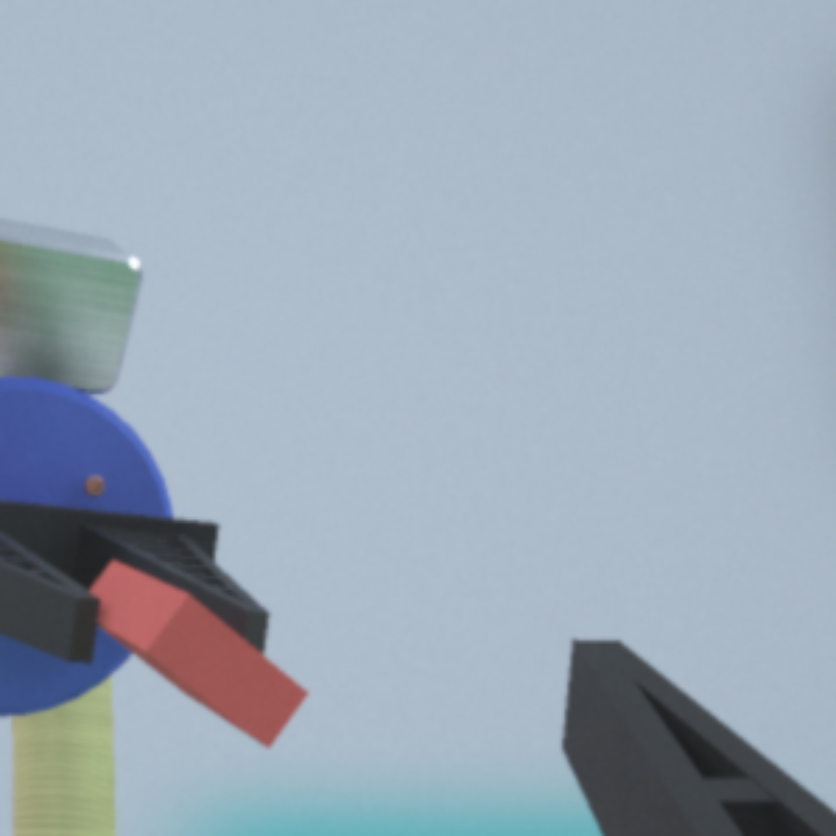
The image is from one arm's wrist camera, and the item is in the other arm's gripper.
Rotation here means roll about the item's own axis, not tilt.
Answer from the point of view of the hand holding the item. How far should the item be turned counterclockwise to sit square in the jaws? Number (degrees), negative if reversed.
-32
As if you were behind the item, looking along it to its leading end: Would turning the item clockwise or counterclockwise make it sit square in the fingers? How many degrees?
32° clockwise
